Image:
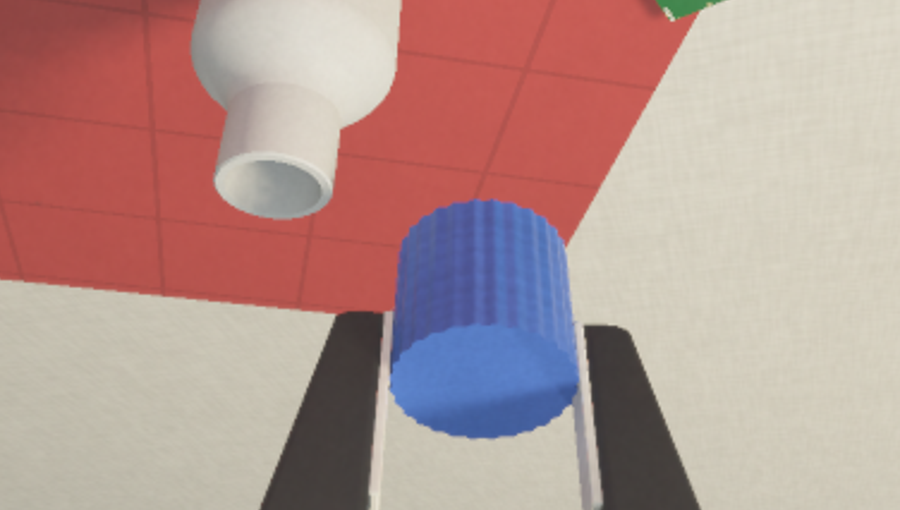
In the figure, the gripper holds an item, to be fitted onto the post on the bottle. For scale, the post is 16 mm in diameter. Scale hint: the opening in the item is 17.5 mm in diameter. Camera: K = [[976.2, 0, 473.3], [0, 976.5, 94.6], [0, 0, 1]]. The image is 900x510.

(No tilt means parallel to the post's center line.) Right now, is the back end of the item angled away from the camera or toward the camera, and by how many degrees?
Toward the camera, 13 degrees
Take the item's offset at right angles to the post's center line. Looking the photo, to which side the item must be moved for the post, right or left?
Left
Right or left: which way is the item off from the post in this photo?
It's off to the right.
